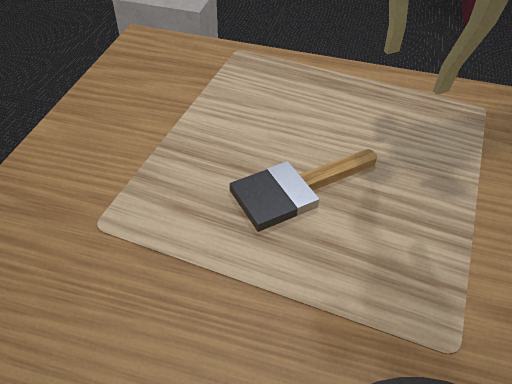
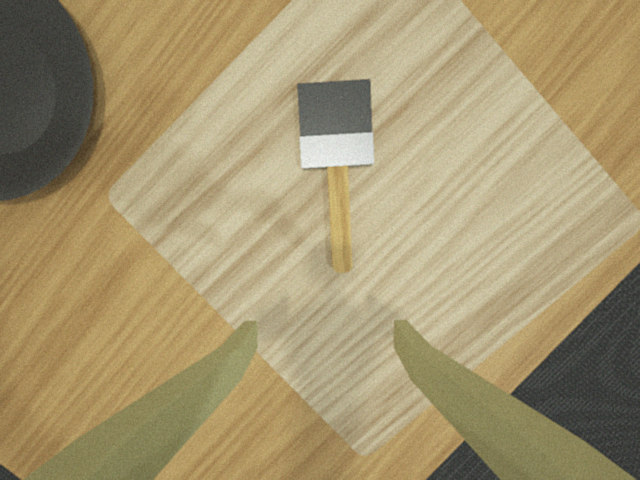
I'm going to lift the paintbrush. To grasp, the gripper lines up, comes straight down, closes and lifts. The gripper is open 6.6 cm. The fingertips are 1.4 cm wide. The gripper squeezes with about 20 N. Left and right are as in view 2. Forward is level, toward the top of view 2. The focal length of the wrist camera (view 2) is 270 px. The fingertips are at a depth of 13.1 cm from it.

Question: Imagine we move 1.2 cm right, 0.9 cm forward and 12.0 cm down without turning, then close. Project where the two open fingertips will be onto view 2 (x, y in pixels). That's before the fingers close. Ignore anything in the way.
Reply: (302, 268) and (373, 268)

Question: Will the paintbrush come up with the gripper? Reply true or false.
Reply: true
